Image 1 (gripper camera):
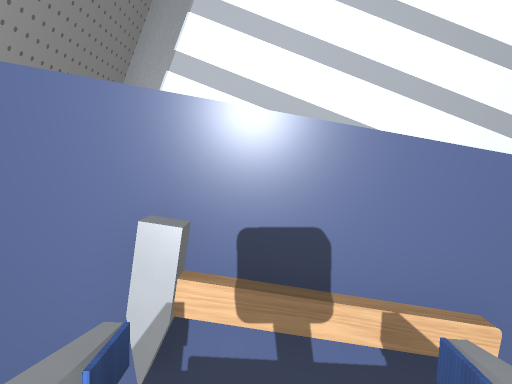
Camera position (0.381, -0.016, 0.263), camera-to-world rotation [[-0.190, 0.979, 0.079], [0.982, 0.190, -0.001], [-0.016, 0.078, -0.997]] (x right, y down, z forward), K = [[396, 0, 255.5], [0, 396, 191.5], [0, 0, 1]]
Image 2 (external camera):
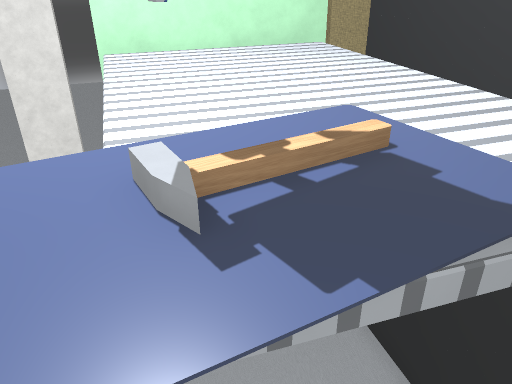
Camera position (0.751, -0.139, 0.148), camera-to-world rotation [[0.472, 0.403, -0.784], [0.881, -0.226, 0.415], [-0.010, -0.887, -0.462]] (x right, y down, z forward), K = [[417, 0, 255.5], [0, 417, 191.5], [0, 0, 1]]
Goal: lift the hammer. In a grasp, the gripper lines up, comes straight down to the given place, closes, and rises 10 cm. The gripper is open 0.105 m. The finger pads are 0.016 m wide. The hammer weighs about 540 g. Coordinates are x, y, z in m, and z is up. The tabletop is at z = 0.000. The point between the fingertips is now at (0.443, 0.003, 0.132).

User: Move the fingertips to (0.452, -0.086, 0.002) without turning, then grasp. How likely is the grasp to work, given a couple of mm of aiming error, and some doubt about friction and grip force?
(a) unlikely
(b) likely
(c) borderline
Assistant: b

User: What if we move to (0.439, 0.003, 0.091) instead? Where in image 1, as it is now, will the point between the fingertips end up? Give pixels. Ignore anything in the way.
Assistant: (279, 298)

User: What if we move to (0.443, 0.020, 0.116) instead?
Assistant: (324, 339)
